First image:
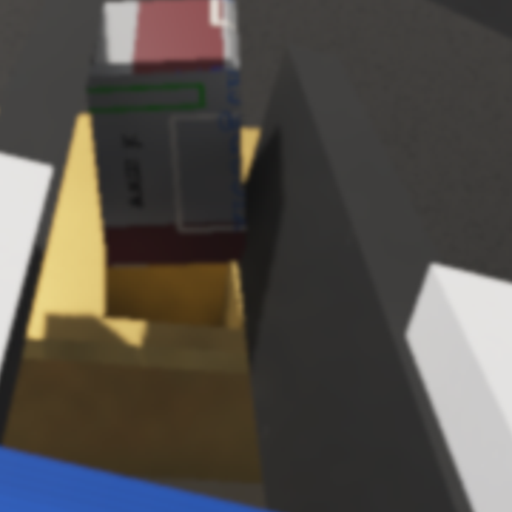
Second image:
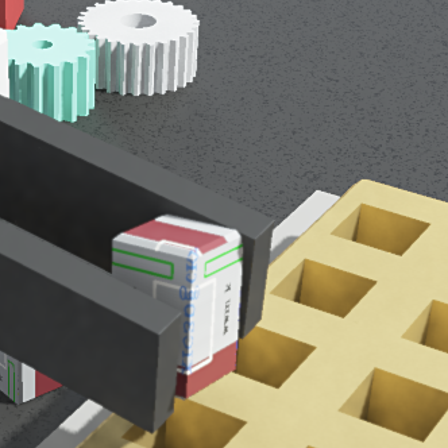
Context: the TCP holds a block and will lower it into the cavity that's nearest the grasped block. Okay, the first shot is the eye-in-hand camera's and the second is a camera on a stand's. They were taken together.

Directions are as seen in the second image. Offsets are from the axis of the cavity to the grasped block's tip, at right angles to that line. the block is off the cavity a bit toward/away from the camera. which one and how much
away, 1.9 mm
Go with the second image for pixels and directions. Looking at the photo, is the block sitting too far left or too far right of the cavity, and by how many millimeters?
Too far left, 2.7 mm
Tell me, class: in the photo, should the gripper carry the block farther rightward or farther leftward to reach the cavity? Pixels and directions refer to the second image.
It should carry it farther rightward.
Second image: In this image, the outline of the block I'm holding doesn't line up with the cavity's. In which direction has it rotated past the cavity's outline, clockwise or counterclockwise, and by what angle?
Clockwise, 4°.
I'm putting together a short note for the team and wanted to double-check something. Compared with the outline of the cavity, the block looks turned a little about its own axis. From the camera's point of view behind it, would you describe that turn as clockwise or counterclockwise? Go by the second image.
Clockwise
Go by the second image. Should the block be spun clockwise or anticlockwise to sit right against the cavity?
anticlockwise
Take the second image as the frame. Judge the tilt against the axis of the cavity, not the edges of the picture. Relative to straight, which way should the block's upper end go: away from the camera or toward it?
Its upper end should go toward the camera.
